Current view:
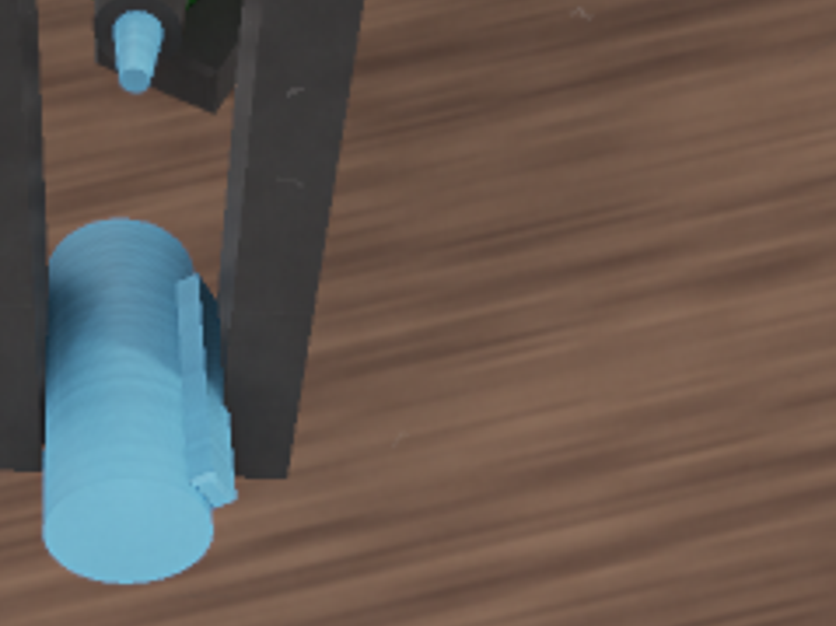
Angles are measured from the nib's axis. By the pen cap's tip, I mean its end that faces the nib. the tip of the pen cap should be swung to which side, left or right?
right

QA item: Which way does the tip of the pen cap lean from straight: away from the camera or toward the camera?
The tip leans 10° away from the camera.

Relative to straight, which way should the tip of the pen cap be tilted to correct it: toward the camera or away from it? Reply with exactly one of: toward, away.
toward

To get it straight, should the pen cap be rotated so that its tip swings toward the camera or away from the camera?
Toward the camera

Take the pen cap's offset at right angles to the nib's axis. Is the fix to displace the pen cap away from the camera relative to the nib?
Yes

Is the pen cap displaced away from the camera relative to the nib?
No

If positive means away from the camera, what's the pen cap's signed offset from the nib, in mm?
-1.5 mm
